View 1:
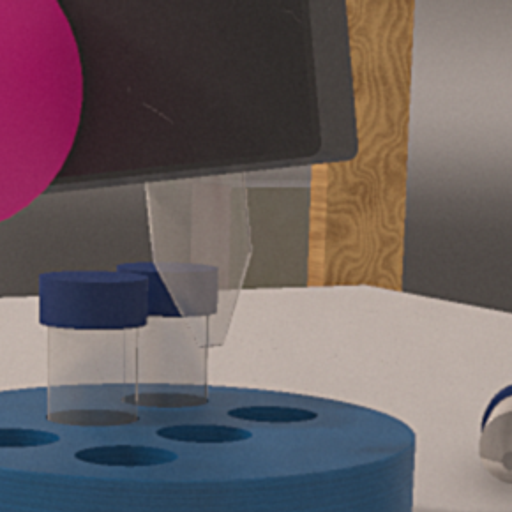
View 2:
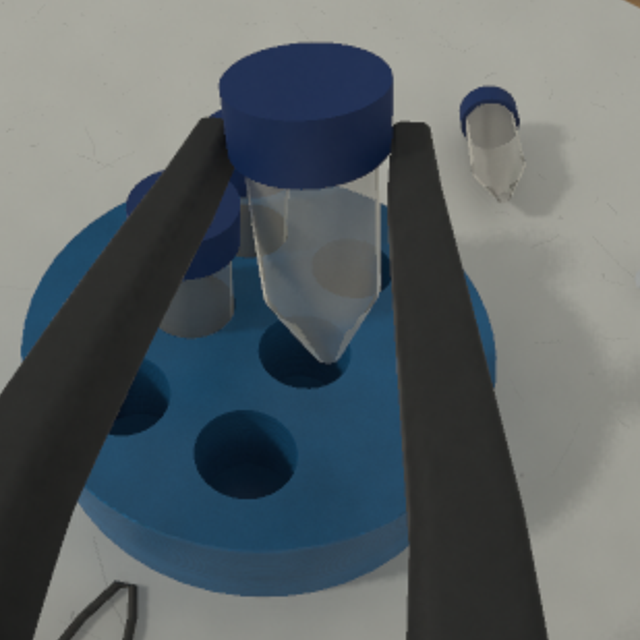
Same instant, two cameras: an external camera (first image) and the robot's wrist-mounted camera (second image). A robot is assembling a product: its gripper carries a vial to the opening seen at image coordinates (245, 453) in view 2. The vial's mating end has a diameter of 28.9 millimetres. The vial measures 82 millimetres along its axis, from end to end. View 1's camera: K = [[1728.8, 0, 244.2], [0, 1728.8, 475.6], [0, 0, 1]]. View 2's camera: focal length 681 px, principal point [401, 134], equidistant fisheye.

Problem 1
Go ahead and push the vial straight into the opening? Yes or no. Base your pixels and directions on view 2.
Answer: No. Tilt the vial's top 8° right and 4° closer to the camera, pivoting on its lower end. Shift the vial 21.8 mm left and 15.7 mm closer to the camera. Then slide it straight in.
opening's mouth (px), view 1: [126, 455]
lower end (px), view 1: [211, 346]
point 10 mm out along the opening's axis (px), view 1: [126, 421]
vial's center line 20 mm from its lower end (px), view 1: [204, 277]
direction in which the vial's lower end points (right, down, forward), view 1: [0.10, 0.99, 0.13]
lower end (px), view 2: [328, 353]
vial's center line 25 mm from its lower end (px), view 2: [321, 287]
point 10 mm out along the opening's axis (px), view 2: [244, 436]
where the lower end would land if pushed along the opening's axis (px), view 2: [321, 412]
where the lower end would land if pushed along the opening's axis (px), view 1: [209, 449]

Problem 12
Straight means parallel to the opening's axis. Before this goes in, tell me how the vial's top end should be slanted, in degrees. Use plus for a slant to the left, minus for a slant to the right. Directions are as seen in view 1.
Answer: -7°

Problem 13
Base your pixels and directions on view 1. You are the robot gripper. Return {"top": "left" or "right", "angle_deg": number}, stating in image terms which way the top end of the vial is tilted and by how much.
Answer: {"top": "left", "angle_deg": 7}

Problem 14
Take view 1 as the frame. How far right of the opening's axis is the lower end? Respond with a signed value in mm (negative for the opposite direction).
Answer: 24.3

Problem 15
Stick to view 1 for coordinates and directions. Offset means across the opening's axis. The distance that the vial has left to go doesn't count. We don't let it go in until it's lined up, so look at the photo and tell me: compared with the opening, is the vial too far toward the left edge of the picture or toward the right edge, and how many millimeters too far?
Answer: Toward the right edge, 24.3 mm
